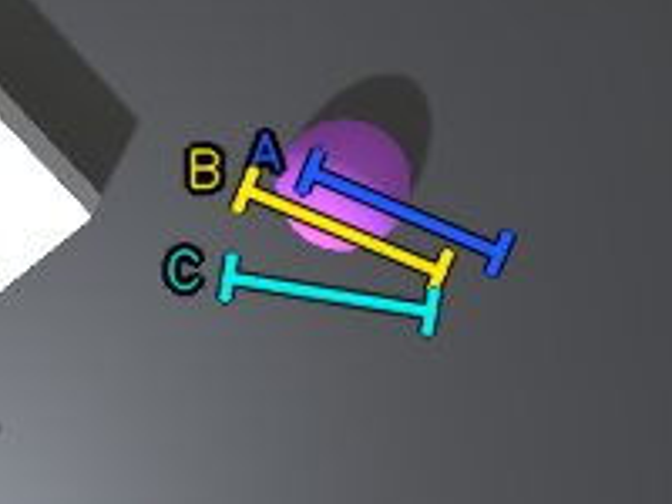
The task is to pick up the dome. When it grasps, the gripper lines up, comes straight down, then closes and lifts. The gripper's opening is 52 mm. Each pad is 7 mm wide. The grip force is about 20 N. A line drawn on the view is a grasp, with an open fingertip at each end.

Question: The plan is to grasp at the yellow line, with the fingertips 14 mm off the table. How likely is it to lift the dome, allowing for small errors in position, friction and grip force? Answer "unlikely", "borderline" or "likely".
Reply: unlikely
